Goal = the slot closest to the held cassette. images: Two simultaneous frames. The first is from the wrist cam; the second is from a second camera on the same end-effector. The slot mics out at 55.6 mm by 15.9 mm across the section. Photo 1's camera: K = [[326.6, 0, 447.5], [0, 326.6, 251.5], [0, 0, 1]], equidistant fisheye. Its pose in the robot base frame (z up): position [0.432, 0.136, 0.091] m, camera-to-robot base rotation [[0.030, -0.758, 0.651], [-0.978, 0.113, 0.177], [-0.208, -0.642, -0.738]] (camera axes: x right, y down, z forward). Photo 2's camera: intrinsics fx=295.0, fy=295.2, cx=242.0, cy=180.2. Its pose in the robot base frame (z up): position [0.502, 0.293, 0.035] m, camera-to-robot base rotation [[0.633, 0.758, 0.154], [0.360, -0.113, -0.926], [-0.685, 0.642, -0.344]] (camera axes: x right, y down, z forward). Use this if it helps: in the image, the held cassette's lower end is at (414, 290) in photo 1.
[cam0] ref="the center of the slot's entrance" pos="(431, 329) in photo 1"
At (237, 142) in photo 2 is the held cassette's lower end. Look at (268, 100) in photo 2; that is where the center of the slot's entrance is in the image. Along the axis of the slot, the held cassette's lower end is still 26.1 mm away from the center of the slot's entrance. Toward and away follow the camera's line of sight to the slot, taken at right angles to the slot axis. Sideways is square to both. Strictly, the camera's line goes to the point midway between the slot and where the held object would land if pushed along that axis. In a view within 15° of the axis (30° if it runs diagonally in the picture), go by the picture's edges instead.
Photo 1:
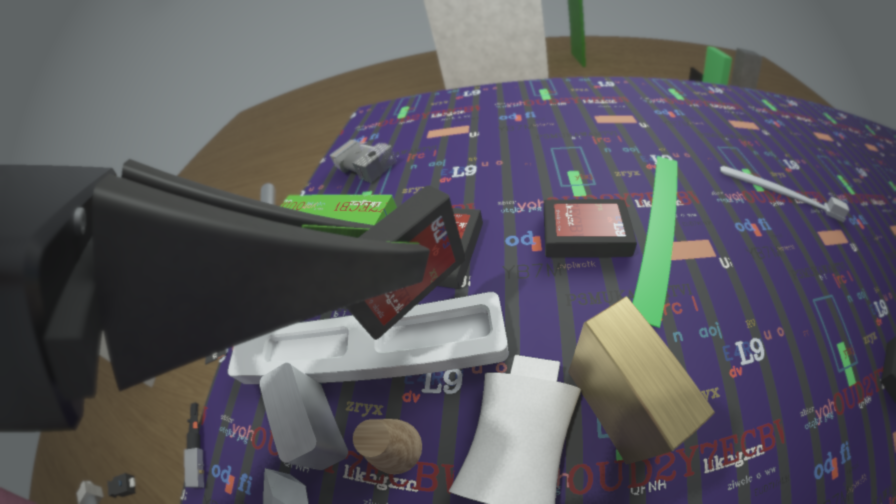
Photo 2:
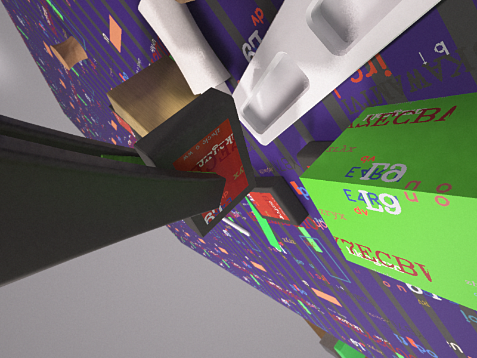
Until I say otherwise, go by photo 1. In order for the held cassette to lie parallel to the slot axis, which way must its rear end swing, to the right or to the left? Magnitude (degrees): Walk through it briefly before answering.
Leading end at (414, 290)
30 mm back along its center line: (390, 244)
If it were straight, that would be at (390, 244)
The difference has a component of 0.0 px to the right
At about 2.81 px/mm, that's 0.0 / 2.81 = 0.0 mm
Its rear end leans asin(0.0 / 30) = 0° that way
Final answer: 0°
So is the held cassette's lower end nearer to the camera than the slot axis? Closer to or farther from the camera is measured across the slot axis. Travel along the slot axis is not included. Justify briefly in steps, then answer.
Photo 1: leading end at (414, 290), slot at (431, 329)
Photo 2: leading end at (237, 142), slot at (268, 100)
Let g be the gap along the axis, d the offset away from photo 1's camera, and s the offset to the right in photo 1
s ≈ 1.5 mm
In photo 1 it looks 17.6 mm out along the axis: 0.52 g + 0.86 d - 0.01 s = 17.6
In photo 2 it looks 21.1 mm out along the axis: 0.83 g - 0.26 d + 0.49 s = 21.1
Solving: g = 26.0 mm, d = 4.7 mm
Final answer: no
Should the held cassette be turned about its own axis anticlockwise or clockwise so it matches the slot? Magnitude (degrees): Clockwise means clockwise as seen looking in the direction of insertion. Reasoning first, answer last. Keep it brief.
Across its leading end, its midline runs from (368, 331) to (456, 252)
Matched to the slot, that would run from (358, 300) to (474, 279)
So it's rolled about 40° anticlockwise
Final answer: 40° clockwise
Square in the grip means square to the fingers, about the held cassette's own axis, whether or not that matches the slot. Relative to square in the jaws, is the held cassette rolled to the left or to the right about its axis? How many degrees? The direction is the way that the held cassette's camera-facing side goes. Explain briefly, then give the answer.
Across its leading end, its midline runs from (368, 331) to (456, 252)
Square in the fingers, that would run from (372, 335) to (452, 250)
So it's rolled about 6° to the left
Final answer: 6° left
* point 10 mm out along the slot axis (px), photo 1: (425, 319)
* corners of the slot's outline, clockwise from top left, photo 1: (377, 323), (486, 305), (491, 334), (376, 351)
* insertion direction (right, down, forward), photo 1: [0.21, 0.64, 0.74]
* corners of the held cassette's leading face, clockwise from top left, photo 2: (210, 86), (233, 96), (257, 185), (239, 174)
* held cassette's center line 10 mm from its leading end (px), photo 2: (220, 156)
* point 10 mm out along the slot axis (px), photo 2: (253, 113)
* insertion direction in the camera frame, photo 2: [0.69, -0.64, 0.34]
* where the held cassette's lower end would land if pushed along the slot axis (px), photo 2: (276, 108)
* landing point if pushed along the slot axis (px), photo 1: (429, 320)
